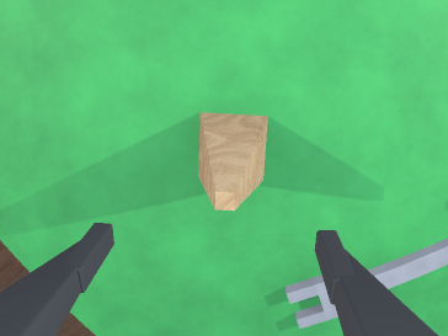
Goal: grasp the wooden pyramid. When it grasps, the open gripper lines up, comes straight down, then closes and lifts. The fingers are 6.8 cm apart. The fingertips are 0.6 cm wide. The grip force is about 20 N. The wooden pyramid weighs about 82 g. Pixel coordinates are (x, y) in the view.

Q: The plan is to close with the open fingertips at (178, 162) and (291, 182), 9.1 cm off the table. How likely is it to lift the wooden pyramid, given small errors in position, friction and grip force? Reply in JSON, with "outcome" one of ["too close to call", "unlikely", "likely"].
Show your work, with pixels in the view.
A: Way in: clear.
The fingers overlap it by 2.1 cm from their tips.
Width at the pads: 2.0 cm
Once gripped, the pads press on it about 10° from head-on.
Weight: about 82 g
Center of mass: (230, 159), 0.8 cm horizontally from the middle of where it's gripped
The pads can hold that.
Answer: {"outcome": "likely"}
